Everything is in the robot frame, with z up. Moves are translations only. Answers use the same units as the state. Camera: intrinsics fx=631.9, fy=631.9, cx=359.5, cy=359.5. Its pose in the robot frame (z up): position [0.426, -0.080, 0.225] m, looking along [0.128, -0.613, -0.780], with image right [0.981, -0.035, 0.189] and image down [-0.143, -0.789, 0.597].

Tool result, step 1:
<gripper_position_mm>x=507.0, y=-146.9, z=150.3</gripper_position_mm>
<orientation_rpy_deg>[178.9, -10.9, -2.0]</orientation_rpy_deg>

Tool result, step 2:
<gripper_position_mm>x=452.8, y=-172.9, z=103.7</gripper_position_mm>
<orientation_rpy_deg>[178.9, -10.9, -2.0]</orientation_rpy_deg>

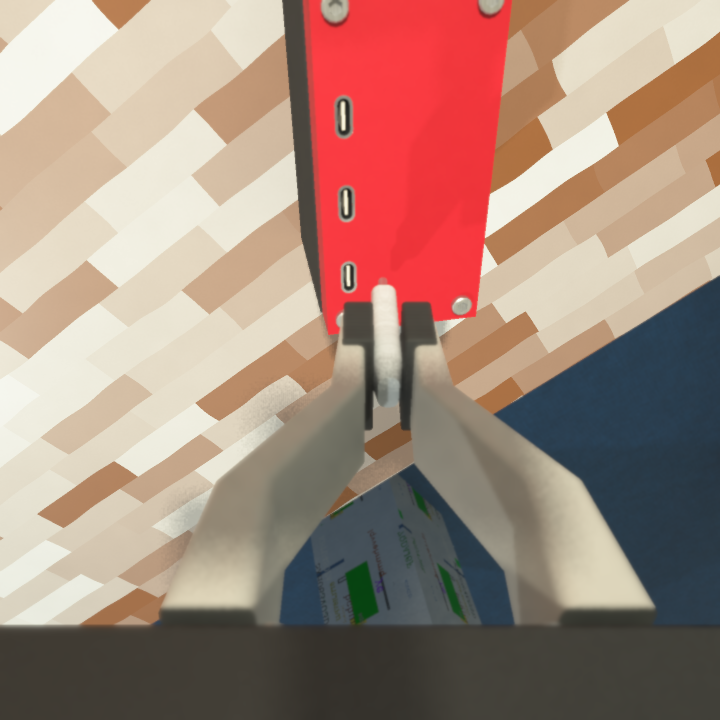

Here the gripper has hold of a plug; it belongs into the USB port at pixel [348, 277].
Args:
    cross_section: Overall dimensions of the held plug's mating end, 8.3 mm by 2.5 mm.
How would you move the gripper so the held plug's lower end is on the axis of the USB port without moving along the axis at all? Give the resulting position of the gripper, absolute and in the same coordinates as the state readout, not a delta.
x=444.5, y=-171.9, z=103.7
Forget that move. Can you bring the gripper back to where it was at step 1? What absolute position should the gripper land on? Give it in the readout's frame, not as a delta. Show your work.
Now at x=452.8, y=-172.9, z=103.7
Move by x=54.2, y=26.0, z=46.6
x: 452.8 + 54.2 = 507.0
y: -172.9 + 26.0 = -146.9
z: 103.7 + 46.6 = 150.3
So: x=507.0, y=-146.9, z=150.3
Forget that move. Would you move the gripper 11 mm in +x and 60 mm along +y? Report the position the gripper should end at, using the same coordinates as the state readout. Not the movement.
x=463.8, y=-112.9, z=103.7
